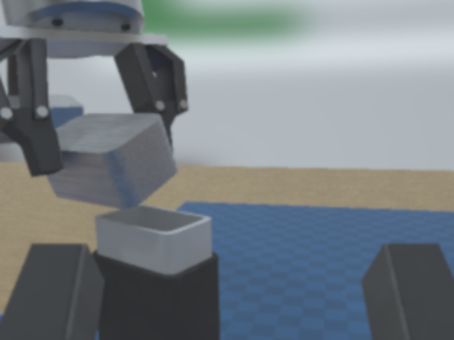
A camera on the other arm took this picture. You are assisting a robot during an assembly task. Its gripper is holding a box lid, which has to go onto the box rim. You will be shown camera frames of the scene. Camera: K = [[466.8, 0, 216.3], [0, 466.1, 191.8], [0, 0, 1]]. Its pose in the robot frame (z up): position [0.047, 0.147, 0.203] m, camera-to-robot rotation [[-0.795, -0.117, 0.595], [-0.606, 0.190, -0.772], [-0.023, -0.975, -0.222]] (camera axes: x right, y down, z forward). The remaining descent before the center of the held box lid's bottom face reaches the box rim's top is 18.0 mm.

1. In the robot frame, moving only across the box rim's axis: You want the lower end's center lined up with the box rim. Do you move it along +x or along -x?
-x

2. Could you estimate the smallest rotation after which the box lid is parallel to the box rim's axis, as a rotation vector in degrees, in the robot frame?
[21, 0, 0]

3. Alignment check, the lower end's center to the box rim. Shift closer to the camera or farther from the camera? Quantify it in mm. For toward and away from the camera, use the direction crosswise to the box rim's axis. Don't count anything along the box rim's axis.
Hard to tell from this view: somewhere between 18.0 mm closer and 6.0 mm closer. I'd look again from closer, or from another side.

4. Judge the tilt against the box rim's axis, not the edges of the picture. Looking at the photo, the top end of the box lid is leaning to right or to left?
left

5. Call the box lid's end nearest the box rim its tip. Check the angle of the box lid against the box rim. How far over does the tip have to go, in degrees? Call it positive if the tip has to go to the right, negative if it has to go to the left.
-15.5°

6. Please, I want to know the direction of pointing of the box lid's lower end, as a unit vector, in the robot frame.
[0.00, -0.36, -0.93]

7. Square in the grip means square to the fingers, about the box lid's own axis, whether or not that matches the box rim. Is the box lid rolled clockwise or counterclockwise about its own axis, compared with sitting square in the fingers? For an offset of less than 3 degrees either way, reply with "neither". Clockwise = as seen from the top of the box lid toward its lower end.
counterclockwise

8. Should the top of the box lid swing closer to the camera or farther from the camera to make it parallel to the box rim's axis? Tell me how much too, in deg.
farther, 14.5 degrees

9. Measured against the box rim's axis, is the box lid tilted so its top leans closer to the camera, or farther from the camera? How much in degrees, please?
closer, 14.5 degrees

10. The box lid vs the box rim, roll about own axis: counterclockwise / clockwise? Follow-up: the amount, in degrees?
counterclockwise, 1.3 degrees

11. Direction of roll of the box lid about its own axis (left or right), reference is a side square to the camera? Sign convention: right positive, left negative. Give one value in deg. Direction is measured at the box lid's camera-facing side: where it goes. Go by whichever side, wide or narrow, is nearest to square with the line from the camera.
+35.9

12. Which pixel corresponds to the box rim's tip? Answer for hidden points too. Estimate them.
x=151, y=217

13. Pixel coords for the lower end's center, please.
x=115, y=182

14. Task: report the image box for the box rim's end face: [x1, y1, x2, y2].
[90, 203, 215, 235]

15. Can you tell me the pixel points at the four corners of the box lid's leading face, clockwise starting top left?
x=49, y=196, x=102, y=159, x=184, y=167, x=132, y=211

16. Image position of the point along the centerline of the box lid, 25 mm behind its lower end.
x=97, y=138

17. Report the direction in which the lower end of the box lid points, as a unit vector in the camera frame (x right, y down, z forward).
[0.24, 0.84, 0.49]

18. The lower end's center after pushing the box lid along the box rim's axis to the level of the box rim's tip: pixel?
x=117, y=216
